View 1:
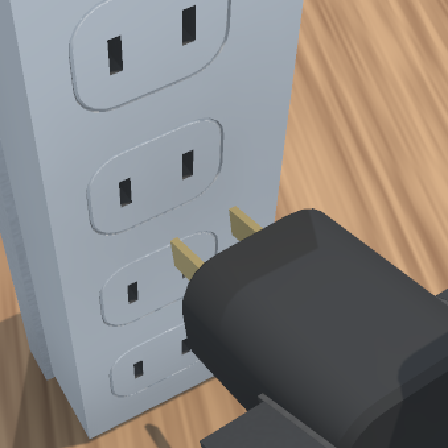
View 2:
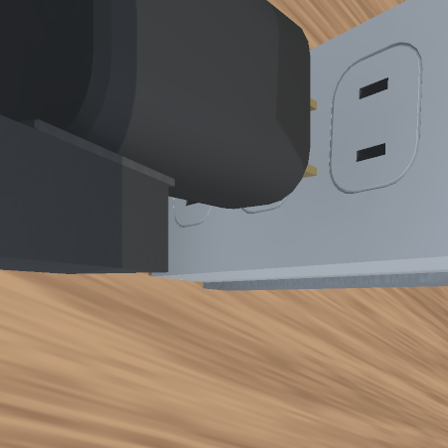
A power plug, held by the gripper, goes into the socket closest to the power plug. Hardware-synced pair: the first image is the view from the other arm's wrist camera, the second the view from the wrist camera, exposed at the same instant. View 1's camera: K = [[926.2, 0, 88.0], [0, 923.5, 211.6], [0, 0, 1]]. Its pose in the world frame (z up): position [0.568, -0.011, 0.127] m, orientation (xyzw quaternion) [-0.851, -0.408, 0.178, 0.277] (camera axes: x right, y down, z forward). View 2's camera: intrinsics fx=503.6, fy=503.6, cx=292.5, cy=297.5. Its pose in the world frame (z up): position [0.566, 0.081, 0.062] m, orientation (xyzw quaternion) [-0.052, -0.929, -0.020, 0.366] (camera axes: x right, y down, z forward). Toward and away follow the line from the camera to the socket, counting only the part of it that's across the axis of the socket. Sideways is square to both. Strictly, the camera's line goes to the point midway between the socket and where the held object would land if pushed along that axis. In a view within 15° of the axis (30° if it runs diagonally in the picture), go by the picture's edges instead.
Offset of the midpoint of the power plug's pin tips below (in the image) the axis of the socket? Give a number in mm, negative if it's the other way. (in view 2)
8.6
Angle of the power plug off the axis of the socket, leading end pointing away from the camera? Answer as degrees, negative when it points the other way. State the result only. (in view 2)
13
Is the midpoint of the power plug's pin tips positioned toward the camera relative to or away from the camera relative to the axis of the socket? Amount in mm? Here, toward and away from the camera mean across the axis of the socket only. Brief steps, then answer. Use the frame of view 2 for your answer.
View 2: leading end at (304, 141), socket at (371, 120)
View 1: leading end at (203, 234), socket at (156, 178)
Let g be the gap along the axis, d the offset away from view 2's camera, and s the offset downward in view 2
s ≈ 8.6 mm
In view 2 it looks 10.1 mm out along the axis: 0.7 g + 0.72 d - 0.04 s = 10.1
In view 1 it looks 0.7 mm across the axis (right is positive): -0.78 d + 0.62 s = 0.7
Solving: g = 8.8 mm, d = 5.9 mm
Answer: away, 5.9 mm
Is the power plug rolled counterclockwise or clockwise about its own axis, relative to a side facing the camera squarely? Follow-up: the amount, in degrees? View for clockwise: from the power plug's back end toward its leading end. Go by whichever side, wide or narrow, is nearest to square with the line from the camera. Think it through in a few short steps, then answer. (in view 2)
Across its leading end, its midline runs from (304, 105) to (304, 178)
Square to the camera, that would run from (319, 106) to (289, 175)
So it's rolled about 30° counterclockwise
Answer: counterclockwise, 30°
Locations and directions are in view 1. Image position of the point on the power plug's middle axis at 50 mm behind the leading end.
(404, 415)
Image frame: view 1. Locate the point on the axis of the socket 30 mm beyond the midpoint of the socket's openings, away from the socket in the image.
(250, 302)
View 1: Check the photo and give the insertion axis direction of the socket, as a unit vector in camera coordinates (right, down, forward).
[-0.45, -0.68, 0.58]
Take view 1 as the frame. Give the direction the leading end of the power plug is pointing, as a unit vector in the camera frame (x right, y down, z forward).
[-0.48, -0.50, 0.72]
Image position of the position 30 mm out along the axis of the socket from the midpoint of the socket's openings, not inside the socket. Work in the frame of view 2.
(250, 61)
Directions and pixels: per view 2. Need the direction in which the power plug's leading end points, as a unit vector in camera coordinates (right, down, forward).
[0.56, 0.00, 0.83]
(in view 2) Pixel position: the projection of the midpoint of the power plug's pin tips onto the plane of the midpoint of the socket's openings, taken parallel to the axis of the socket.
(334, 153)
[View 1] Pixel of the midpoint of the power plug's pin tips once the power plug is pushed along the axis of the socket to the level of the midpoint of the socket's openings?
(179, 202)
